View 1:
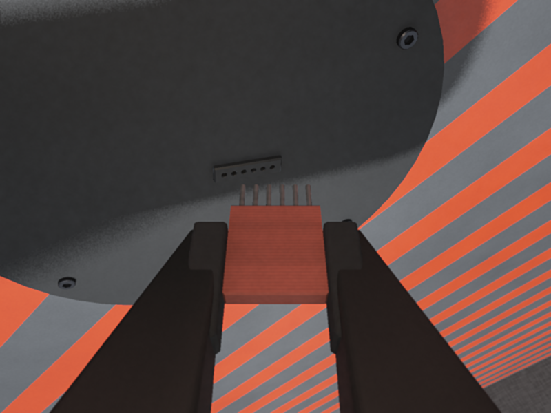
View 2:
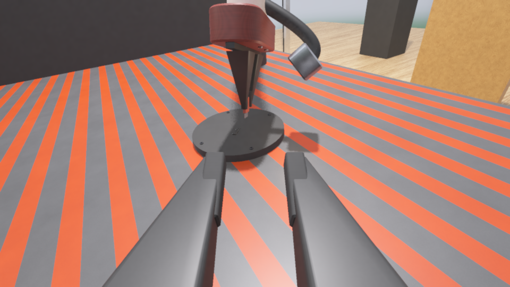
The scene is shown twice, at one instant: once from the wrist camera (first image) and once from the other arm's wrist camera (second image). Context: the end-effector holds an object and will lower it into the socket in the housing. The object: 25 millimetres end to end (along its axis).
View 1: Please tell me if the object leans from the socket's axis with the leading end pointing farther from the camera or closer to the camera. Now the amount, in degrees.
Farther, 6.1 degrees
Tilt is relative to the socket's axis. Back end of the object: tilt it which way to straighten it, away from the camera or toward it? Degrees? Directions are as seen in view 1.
Away from the camera, 6.1°
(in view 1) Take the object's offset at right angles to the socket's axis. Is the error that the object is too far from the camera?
No
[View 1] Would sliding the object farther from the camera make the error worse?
No
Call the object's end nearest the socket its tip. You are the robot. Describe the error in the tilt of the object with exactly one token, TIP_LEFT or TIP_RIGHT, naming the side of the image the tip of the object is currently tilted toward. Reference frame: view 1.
TIP_RIGHT
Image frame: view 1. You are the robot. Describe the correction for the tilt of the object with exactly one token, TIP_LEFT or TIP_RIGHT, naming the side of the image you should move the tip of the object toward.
TIP_LEFT
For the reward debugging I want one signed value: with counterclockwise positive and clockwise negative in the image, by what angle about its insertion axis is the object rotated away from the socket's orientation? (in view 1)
4.1°
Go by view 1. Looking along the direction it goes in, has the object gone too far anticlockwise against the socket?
Yes
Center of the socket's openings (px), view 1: (248, 171)
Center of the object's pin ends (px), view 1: (275, 186)
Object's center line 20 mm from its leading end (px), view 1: (275, 274)
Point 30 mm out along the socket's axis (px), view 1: (285, 268)
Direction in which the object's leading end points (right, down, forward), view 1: [0.00, -0.75, 0.66]
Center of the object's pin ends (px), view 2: (246, 117)
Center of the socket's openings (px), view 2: (236, 130)
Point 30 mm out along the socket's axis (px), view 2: (233, 110)
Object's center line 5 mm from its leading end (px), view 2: (246, 113)
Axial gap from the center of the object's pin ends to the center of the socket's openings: 21 mm
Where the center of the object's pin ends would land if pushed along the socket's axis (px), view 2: (247, 131)
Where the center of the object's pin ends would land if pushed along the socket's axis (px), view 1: (248, 121)
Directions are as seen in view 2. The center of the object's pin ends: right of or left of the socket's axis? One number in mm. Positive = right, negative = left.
15
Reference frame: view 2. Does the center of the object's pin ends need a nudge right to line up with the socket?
No
